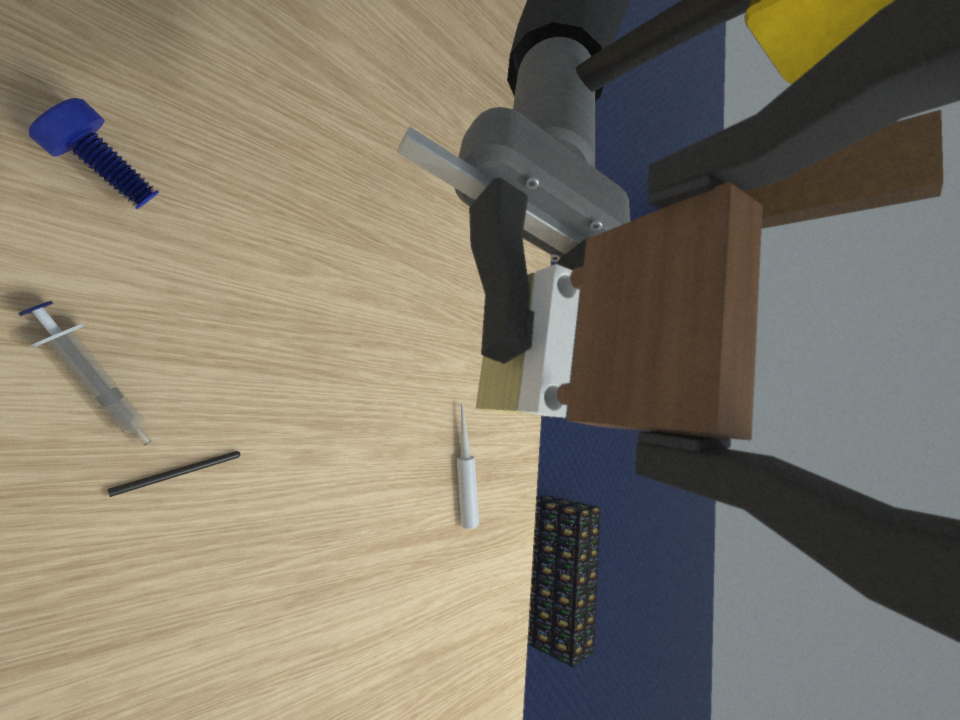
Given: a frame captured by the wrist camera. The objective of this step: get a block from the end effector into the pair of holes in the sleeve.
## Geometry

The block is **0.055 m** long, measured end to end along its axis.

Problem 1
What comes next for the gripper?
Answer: Move the block 1.0 mm toward the bottom of the picture. Then slide it straight in.

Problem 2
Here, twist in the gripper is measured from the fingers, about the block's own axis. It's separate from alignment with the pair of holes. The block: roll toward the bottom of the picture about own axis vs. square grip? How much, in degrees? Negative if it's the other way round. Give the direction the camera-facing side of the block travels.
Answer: -7
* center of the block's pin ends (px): (570,335)
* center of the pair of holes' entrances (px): (560,340)
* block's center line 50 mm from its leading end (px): (720,313)
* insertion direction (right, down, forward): [-0.52, 0.06, 0.85]
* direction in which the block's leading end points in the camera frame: [-0.52, 0.06, 0.85]
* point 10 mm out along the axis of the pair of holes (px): (582,337)
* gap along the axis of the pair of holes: 4.8 mm
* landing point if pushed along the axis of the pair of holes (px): (560,337)
